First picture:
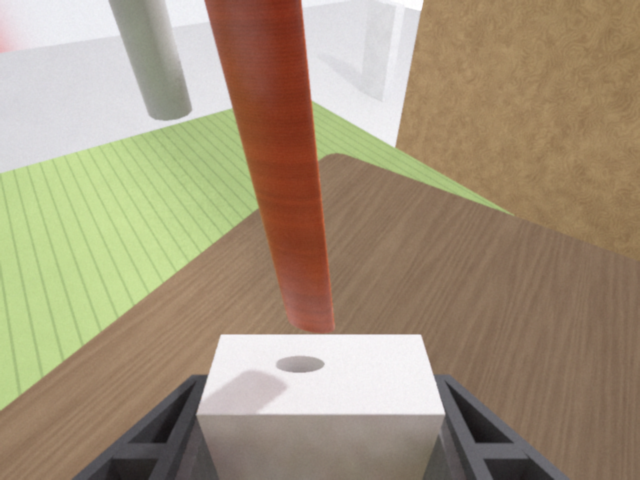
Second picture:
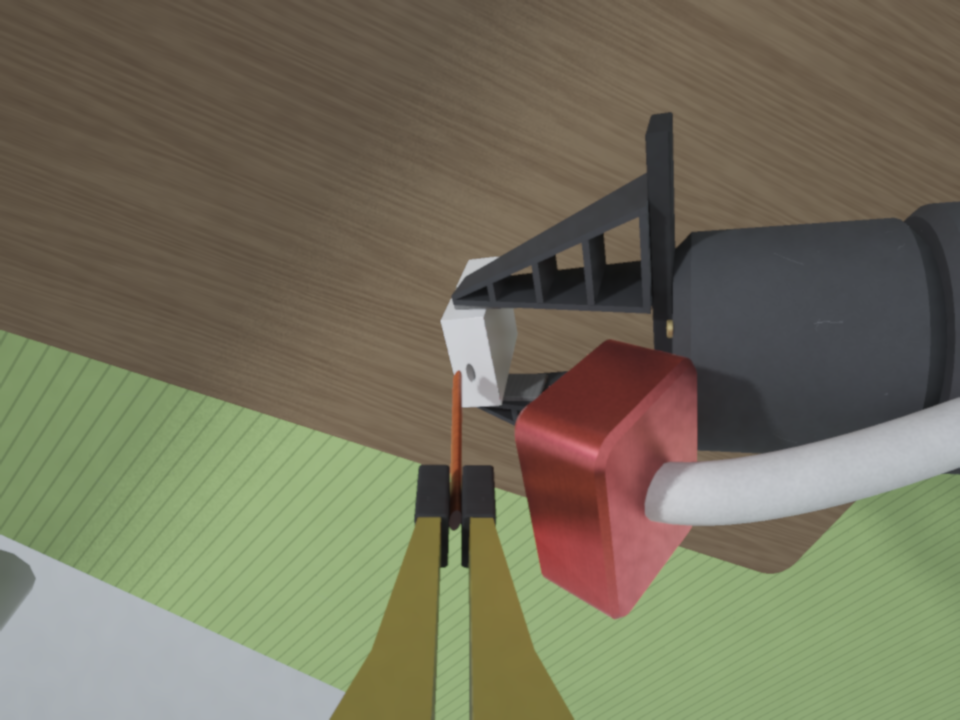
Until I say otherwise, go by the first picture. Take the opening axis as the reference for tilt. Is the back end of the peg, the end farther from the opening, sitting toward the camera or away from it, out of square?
Toward the camera
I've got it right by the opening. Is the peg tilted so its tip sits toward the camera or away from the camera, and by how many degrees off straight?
Tip away from the camera, 10°
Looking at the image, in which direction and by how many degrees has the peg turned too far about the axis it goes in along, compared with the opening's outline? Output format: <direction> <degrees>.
clockwise 19
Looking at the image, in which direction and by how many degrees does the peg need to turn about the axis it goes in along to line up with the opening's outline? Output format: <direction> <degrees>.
counterclockwise 19
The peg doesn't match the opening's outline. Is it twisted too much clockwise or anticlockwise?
clockwise
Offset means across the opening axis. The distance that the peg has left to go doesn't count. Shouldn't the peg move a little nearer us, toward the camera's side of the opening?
Yes
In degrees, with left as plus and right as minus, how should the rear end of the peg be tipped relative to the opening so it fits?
-5°
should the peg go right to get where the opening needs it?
no
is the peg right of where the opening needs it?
yes
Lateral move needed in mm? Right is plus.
-2.0 mm
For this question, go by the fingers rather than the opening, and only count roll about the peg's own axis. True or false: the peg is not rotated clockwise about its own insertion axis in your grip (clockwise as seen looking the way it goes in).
False
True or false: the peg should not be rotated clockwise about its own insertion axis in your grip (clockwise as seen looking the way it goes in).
True
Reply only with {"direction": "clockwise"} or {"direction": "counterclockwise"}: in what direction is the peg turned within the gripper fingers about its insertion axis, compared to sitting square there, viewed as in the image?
{"direction": "clockwise"}
